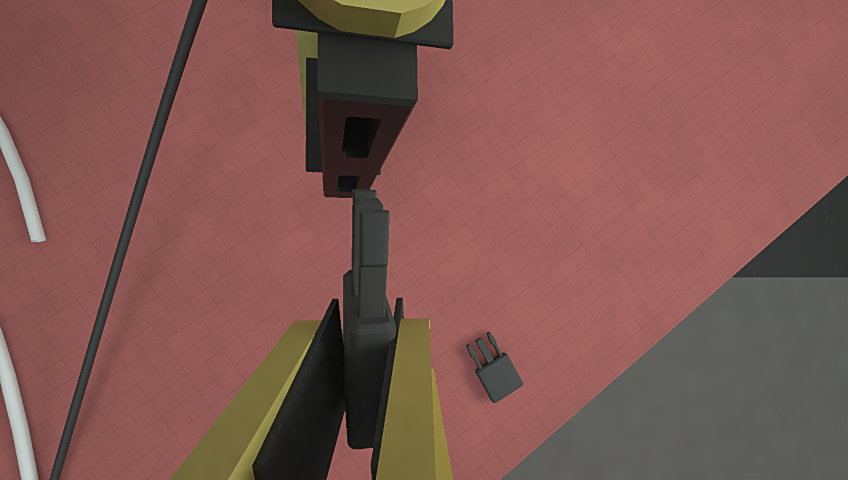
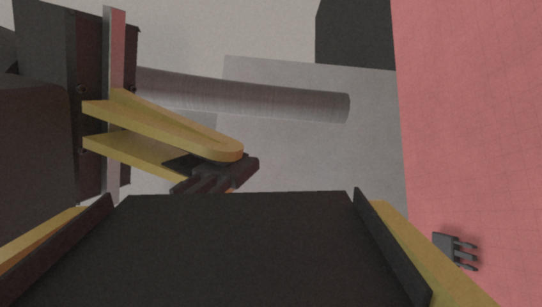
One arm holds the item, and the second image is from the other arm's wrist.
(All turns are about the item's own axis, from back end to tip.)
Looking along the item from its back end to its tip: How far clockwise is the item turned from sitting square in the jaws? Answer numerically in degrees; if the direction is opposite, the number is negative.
14
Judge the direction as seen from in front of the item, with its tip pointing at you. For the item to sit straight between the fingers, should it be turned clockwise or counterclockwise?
clockwise
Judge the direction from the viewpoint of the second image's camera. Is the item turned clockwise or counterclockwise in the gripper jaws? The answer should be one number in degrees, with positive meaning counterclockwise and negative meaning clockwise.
14
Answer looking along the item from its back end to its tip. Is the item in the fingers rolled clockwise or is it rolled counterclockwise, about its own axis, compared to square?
clockwise
